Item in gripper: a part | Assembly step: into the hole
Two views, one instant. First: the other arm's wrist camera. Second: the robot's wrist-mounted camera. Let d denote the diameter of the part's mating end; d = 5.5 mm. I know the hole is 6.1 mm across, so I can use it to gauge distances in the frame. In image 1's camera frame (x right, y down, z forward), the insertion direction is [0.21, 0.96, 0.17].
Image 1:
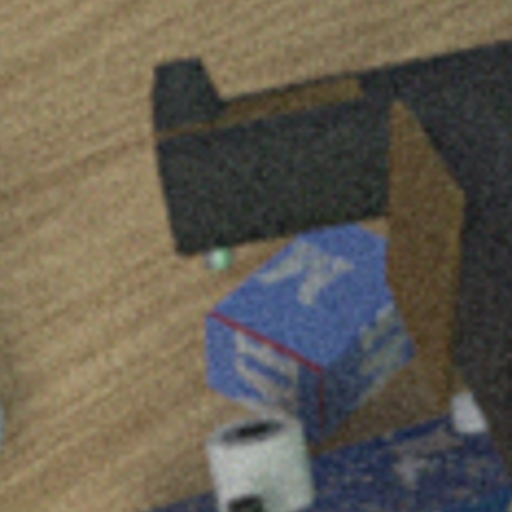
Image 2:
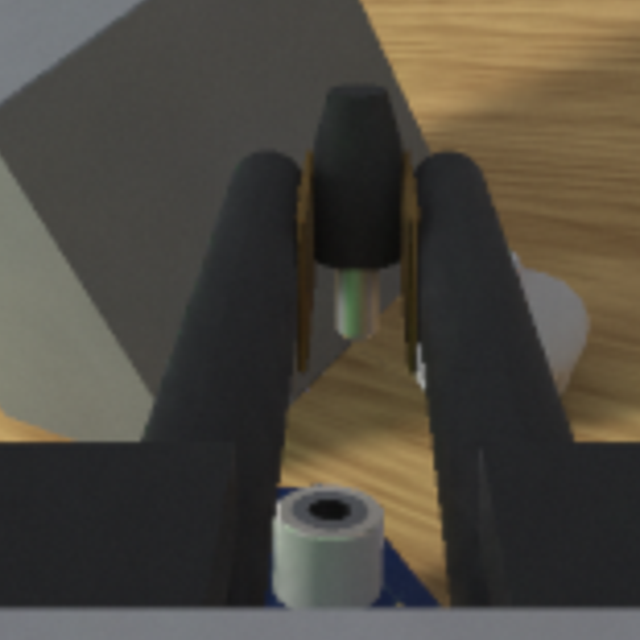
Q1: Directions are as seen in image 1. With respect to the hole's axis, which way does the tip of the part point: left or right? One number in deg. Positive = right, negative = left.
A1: +0.2
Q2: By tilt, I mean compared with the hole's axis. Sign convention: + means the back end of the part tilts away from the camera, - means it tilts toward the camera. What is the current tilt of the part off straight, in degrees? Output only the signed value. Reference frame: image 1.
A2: -2.2
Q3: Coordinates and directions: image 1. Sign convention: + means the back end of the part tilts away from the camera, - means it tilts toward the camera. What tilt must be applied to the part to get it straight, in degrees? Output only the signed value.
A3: +2.2
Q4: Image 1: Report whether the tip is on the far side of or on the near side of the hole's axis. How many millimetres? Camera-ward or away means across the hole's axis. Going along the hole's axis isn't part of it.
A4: Far side, 2.8 mm
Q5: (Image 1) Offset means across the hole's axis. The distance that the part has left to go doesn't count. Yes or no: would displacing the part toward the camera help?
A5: Yes
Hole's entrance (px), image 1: [252, 431]
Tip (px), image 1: [220, 267]
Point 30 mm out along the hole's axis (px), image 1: [214, 249]
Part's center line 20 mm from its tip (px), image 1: [194, 145]
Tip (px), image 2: [357, 335]
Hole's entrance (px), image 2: [329, 510]
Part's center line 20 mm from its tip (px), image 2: [357, 190]
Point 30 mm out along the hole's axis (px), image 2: [337, 308]
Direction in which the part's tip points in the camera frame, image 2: [0.00, 0.96, 0.29]
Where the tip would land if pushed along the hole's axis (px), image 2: [350, 511]
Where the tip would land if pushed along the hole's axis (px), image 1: [253, 425]
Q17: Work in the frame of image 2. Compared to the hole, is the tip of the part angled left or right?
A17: Right.
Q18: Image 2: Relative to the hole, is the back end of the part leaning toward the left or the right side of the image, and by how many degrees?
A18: Toward the left side, 2.2 degrees
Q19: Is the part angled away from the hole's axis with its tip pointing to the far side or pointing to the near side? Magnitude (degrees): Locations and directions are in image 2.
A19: 0.0°
